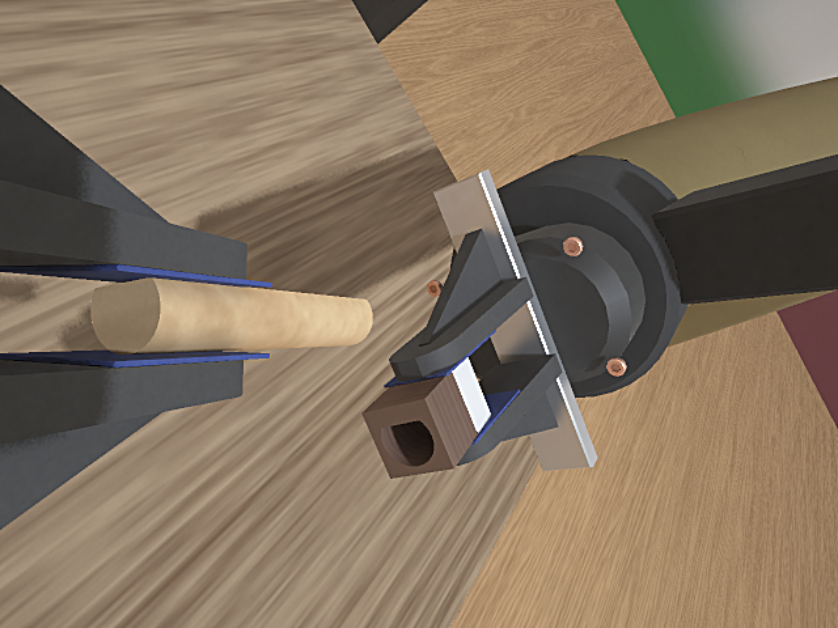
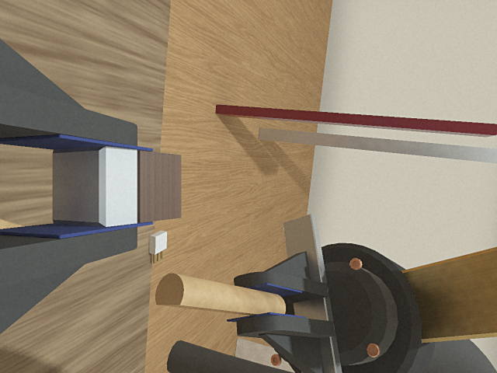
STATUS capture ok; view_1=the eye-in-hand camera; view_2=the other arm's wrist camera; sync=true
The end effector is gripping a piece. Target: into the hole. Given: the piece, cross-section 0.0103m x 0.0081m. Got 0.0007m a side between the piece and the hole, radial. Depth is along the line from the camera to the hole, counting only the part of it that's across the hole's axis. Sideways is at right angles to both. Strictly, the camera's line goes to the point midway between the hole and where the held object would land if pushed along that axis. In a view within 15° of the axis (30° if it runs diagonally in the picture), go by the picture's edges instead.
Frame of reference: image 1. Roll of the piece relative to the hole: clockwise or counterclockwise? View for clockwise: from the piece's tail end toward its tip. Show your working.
Across its tip, its midline runs from (345, 296) to (350, 339)
Matched to the hole, that would run from (342, 297) to (353, 339)
So it's rolled about 9° clockwise
Answer: clockwise

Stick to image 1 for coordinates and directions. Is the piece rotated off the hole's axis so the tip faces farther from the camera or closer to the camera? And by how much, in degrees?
16 deg farther
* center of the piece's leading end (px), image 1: (347, 318)
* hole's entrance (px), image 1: (406, 440)
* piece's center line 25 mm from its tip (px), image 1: (268, 314)
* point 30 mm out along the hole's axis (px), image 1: (327, 532)
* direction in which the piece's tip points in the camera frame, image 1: [0.38, 0.03, 0.93]
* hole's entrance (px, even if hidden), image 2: (156, 186)
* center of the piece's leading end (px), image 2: (169, 293)
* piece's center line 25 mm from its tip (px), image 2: (227, 301)
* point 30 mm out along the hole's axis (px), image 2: (219, 186)
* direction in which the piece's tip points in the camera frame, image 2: [-0.57, -0.32, -0.76]
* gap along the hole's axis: 3.5 mm
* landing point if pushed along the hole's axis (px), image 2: (160, 296)
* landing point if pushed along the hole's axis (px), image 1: (357, 312)

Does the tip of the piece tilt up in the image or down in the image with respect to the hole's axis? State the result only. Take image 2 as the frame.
up

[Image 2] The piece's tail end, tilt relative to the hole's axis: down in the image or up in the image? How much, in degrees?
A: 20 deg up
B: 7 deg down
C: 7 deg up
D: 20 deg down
D
